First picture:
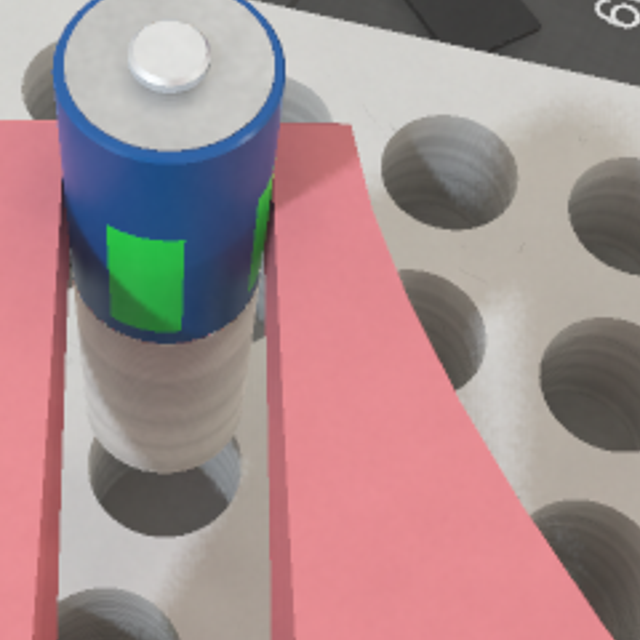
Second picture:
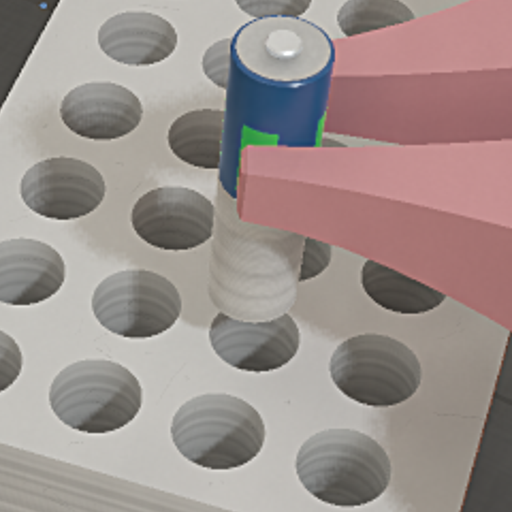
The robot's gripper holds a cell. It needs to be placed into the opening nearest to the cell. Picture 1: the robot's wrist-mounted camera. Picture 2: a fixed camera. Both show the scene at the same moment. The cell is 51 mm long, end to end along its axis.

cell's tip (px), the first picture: [164, 400]
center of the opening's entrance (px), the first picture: [164, 463]
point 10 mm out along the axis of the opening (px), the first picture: [165, 422]
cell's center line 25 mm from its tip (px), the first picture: [166, 264]
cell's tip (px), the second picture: [251, 289]
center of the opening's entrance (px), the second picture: [254, 336]
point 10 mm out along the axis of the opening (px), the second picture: [260, 296]
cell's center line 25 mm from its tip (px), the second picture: [266, 178]
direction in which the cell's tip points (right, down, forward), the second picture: [-0.02, 0.57, 0.82]
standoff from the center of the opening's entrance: 11.6 mm
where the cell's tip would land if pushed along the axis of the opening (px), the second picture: [245, 335]
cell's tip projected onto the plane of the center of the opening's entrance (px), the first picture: [164, 449]
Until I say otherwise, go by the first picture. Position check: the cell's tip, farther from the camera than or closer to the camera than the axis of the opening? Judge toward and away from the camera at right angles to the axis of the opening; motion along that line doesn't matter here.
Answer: farther
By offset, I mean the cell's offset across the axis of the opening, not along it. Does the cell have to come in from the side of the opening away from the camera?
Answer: Yes
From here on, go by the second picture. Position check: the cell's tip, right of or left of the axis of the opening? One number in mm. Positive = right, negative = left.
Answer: -1.5
